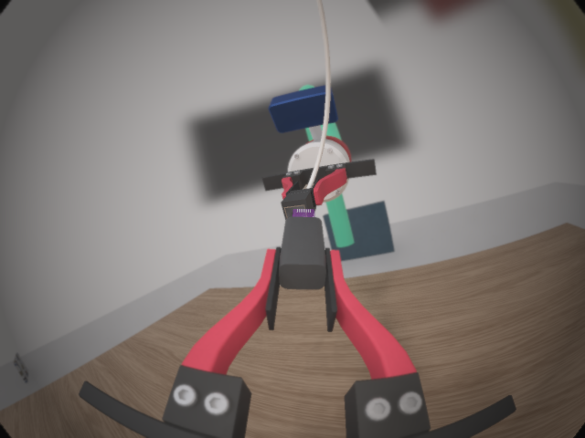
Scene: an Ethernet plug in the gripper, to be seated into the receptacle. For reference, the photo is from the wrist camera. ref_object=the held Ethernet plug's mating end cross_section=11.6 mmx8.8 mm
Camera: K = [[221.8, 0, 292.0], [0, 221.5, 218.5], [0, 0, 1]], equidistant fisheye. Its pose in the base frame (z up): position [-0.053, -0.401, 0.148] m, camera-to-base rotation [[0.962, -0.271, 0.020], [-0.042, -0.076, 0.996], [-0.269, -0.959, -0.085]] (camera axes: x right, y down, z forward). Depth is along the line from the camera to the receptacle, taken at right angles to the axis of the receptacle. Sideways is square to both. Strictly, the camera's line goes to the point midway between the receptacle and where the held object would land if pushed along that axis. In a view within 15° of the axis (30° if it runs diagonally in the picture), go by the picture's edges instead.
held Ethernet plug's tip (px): [303, 214]
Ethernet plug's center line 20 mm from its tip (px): [303, 234]
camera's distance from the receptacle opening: 13.9 cm
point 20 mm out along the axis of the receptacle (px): [286, 226]
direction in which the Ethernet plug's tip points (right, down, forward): [0.05, -0.50, 0.86]
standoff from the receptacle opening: 1.3 cm
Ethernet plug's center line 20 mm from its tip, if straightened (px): [295, 230]
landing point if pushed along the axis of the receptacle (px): [308, 205]

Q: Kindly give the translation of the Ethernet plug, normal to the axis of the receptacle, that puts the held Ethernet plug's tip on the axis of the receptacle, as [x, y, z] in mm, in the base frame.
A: [-8.3, 4.1, -2.1]

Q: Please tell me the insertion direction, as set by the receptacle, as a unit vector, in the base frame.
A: [0.37, 0.89, 0.26]

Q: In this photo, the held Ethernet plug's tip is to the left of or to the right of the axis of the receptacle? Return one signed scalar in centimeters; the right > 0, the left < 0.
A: 0.5

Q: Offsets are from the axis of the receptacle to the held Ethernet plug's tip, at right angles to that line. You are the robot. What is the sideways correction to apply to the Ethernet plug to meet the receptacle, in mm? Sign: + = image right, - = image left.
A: -5 mm

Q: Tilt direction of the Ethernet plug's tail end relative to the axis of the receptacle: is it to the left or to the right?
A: right

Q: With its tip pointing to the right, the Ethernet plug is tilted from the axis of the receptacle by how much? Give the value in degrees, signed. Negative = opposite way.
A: -12

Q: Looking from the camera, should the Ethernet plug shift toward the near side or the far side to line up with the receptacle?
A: Far side

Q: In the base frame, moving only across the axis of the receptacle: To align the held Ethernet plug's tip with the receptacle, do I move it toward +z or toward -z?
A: -z

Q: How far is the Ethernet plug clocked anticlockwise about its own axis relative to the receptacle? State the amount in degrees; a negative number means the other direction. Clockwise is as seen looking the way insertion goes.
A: -14

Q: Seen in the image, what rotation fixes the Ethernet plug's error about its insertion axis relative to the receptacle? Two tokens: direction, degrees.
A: anticlockwise 14
